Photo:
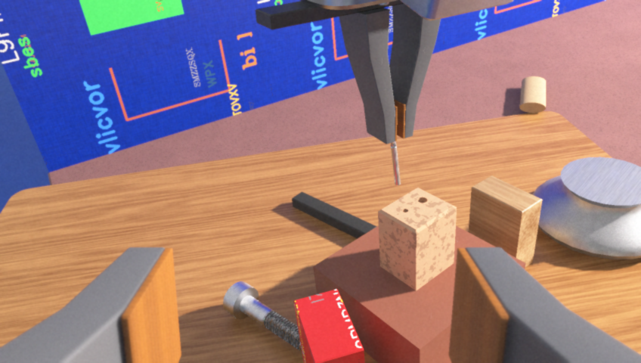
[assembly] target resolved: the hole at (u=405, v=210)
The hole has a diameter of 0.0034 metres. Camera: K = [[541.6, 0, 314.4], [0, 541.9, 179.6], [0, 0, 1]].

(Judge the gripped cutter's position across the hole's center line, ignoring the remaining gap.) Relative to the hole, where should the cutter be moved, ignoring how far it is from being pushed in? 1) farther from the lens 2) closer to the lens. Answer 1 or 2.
1
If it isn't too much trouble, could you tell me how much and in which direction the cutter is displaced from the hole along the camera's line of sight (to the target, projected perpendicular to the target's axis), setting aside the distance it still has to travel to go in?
3.5 mm toward the camera
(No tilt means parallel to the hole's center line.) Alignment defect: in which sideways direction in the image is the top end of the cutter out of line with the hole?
Left
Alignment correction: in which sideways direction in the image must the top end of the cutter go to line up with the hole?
Right
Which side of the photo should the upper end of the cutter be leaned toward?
The right.
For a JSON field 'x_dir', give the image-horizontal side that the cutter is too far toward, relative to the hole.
left
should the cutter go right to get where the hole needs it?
yes
